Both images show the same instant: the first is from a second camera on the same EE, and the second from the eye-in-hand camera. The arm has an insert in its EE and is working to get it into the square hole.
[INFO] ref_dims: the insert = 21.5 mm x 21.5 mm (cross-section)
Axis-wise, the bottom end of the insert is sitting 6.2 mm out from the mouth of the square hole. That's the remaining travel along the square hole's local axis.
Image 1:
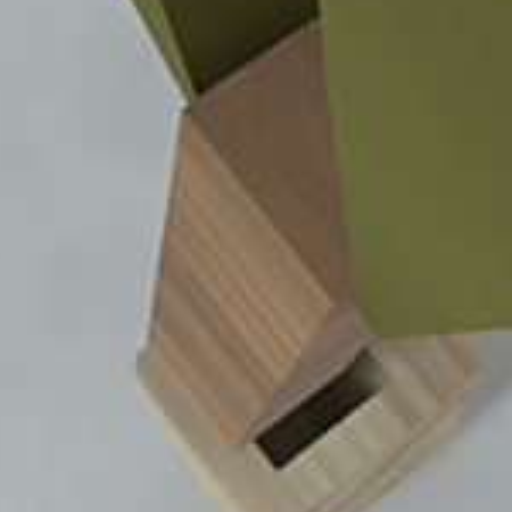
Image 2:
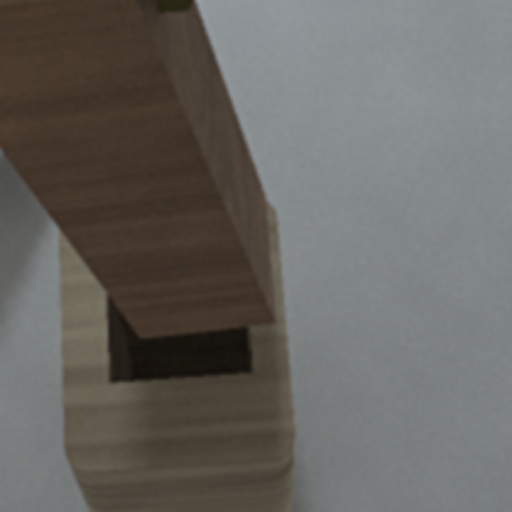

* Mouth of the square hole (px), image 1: [290, 369]
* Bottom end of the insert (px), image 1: [245, 356]
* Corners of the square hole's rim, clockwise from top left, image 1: [188, 357], [302, 271], [392, 381], [277, 472]
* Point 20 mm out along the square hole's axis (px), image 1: [288, 337]
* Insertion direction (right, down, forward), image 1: [-0.02, 0.35, 0.94]
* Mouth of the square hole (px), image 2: [177, 311]
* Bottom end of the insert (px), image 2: [203, 266]
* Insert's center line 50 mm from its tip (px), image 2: [140, 144]
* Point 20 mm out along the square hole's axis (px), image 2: [170, 262]
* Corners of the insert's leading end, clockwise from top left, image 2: [133, 211], [265, 195], [276, 323], [140, 338]
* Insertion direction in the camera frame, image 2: [0.00, 0.39, 0.92]
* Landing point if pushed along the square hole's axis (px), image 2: [205, 280]
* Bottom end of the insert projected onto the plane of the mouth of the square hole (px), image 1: [247, 365]
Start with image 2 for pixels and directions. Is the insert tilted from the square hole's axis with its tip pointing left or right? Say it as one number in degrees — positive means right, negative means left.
8
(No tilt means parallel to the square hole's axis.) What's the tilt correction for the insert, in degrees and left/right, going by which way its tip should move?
8° left
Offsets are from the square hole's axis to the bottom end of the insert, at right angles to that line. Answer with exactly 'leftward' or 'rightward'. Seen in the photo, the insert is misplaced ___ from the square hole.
rightward
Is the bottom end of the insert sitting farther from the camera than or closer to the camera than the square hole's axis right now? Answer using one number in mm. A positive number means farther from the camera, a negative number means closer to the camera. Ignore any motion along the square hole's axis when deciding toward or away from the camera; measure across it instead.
5
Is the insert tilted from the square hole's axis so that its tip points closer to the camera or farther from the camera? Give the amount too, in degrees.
Farther, 3°
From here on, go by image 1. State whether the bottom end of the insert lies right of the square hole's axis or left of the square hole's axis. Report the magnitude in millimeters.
Left, 7 mm
